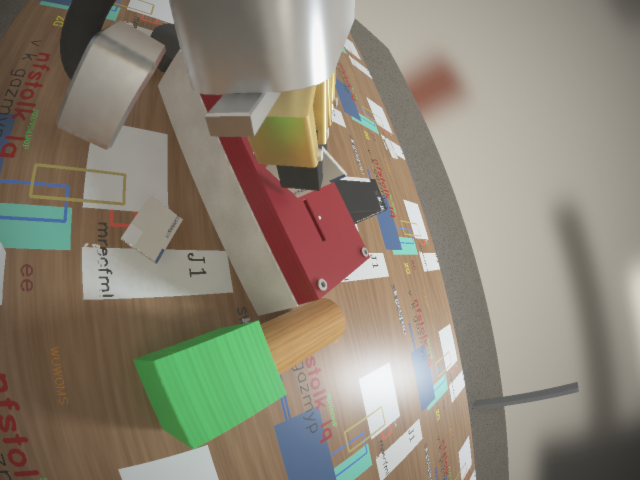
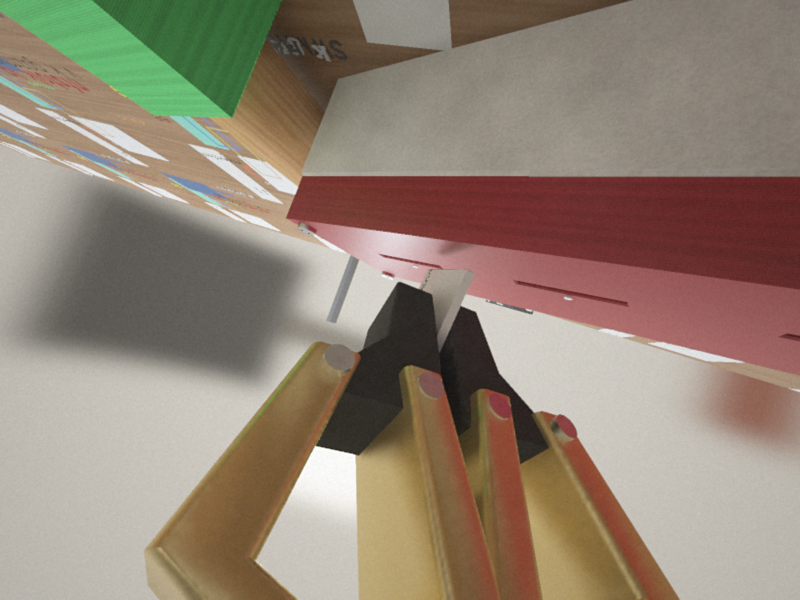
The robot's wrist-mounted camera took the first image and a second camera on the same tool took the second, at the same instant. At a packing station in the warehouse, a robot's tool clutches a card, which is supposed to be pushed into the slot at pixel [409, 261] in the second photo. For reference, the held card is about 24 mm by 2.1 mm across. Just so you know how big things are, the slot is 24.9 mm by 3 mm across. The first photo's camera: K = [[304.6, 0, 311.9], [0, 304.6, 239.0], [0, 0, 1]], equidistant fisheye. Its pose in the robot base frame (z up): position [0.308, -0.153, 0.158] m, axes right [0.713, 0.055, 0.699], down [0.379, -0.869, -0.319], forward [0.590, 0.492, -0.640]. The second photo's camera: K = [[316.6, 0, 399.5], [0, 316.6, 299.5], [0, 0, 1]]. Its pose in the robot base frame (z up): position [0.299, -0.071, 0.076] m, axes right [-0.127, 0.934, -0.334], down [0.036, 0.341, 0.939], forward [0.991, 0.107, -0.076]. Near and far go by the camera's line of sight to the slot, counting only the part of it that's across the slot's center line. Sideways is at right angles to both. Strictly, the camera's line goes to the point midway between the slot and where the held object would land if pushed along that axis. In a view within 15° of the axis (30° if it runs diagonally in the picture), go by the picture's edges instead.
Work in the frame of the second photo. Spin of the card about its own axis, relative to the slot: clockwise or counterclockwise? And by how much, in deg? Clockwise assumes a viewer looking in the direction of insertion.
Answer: 37.4 deg counterclockwise
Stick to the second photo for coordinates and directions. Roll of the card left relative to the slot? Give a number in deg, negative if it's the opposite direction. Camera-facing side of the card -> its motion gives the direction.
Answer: 37.4
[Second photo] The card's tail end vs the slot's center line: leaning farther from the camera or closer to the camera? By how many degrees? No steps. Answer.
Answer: 2.9 deg farther
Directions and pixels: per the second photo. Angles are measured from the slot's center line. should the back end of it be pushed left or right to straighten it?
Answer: right
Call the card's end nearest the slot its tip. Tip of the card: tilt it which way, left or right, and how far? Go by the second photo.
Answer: 5.0° to the left
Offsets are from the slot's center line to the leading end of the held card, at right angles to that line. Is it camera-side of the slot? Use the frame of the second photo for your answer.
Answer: Yes.
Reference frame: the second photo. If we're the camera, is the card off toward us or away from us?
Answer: toward us
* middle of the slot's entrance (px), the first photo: (314, 219)
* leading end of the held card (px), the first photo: (282, 181)
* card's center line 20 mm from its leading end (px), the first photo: (311, 167)
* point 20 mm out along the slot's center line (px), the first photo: (342, 206)
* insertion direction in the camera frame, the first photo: [-0.70, 0.32, 0.64]
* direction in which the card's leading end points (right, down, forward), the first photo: [-0.74, 0.23, 0.64]
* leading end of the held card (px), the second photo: (448, 270)
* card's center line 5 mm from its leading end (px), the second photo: (439, 288)
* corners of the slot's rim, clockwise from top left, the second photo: (379, 254), (438, 265), (442, 268), (383, 257)
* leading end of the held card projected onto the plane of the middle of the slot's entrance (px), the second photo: (453, 253)
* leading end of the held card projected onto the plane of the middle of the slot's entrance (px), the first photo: (277, 185)
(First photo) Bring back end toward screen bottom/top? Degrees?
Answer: Toward screen top, 5.7°
